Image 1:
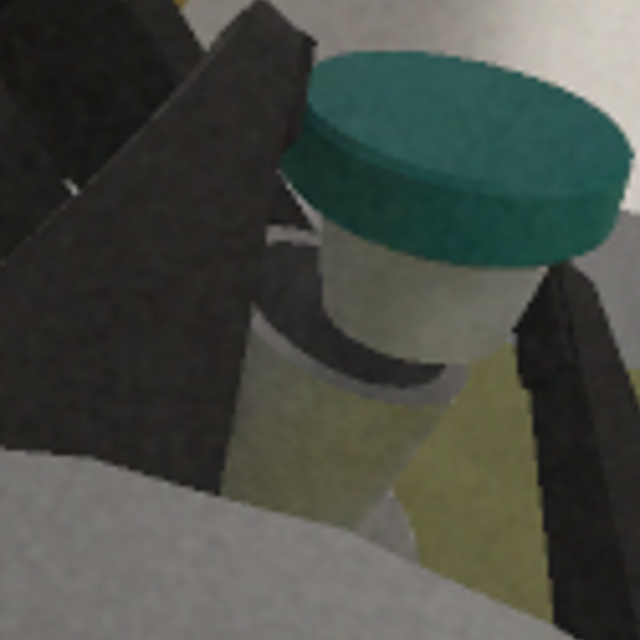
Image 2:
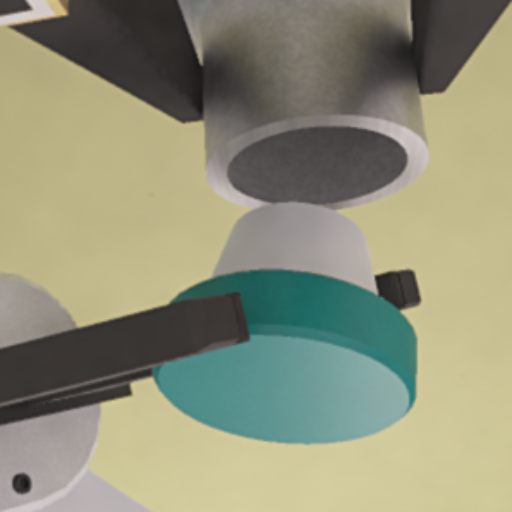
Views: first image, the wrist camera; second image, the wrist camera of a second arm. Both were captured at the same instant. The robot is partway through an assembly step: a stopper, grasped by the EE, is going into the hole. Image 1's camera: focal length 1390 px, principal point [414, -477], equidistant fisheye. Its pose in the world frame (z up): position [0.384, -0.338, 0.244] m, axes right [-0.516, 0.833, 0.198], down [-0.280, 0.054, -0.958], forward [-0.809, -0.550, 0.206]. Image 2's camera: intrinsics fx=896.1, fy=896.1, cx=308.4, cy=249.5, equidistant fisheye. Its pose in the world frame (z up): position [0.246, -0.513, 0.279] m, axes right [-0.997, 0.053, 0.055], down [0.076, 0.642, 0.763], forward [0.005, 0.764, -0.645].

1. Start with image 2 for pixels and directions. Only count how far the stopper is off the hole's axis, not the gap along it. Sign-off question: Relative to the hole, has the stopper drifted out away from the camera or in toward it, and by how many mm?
Out away from the camera, 8.8 mm
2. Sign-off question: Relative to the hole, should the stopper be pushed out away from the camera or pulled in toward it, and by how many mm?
In toward the camera, 8.8 mm
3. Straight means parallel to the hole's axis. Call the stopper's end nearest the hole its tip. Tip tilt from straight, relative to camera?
15° away from the camera.
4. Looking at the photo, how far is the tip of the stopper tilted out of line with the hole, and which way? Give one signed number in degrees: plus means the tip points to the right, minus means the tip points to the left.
9°
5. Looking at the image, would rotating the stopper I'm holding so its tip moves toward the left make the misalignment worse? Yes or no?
No
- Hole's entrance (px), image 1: [345, 312]
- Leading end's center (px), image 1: [415, 313]
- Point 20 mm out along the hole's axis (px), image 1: [427, 185]
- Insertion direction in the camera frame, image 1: [-0.48, 0.88, -0.02]
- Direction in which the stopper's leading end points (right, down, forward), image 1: [-0.20, 0.98, -0.04]
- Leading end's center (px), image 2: [298, 244]
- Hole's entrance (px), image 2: [317, 169]
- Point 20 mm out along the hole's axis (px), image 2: [330, 297]
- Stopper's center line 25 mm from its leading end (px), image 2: [283, 390]
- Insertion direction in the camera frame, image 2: [-0.08, -0.94, 0.34]
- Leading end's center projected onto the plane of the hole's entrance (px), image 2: [294, 195]
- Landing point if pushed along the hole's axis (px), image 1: [381, 365]
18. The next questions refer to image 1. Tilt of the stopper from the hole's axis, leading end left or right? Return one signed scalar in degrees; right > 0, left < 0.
17
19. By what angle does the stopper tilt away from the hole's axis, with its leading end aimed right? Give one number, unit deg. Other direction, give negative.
17
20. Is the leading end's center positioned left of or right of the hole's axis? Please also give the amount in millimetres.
Right, 6.9 mm
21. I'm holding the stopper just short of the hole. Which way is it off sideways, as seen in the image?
Right.
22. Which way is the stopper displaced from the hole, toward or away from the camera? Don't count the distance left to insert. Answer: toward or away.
toward
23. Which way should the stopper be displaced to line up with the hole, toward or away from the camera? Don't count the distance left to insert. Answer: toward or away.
away
